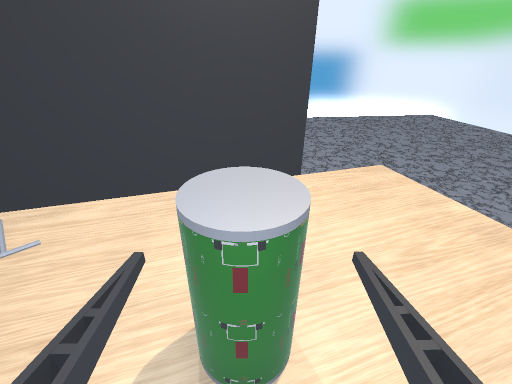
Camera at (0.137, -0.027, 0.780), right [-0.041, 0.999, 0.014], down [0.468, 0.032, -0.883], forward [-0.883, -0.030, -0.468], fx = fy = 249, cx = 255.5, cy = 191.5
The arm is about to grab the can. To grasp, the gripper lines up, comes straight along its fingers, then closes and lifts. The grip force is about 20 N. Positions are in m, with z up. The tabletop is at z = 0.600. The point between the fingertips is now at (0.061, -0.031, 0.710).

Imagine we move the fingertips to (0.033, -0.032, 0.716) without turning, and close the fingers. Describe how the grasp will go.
It's held firmly, and lifts cleanly.

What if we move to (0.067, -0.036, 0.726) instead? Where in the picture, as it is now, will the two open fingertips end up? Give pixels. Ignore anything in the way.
(113, 233) and (351, 232)

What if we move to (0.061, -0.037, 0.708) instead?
(132, 260) and (338, 259)
